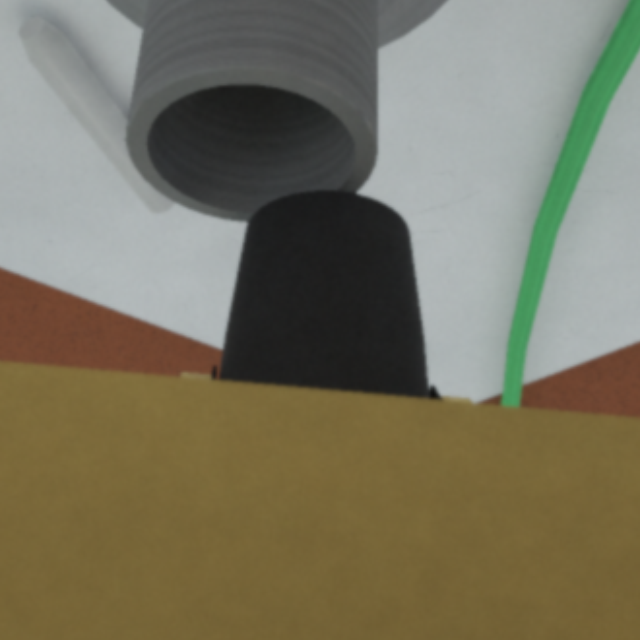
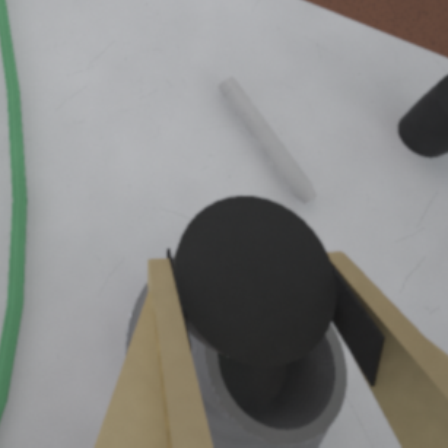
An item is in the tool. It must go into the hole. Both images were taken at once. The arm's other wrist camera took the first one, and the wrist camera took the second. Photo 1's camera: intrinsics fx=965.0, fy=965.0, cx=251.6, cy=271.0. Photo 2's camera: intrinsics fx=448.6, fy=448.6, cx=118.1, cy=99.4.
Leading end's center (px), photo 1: (327, 238)
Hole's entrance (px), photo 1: (251, 154)
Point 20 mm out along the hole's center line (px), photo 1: (240, 280)
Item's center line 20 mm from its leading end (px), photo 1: (323, 358)
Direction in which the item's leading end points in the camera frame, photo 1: [0.06, -0.86, 0.51]
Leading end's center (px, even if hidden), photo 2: (217, 291)
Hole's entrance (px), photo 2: (275, 358)
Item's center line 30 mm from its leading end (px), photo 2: (246, 277)
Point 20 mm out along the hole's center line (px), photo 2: (306, 363)
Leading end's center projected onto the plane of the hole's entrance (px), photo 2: (215, 291)
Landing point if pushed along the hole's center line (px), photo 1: (327, 225)
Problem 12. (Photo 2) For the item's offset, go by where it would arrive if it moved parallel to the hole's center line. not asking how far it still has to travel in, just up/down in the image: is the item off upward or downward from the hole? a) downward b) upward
b
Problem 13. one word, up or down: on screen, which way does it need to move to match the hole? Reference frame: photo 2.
down
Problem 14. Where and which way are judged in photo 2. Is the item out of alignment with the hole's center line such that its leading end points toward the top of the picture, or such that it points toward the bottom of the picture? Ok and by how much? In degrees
0 degrees
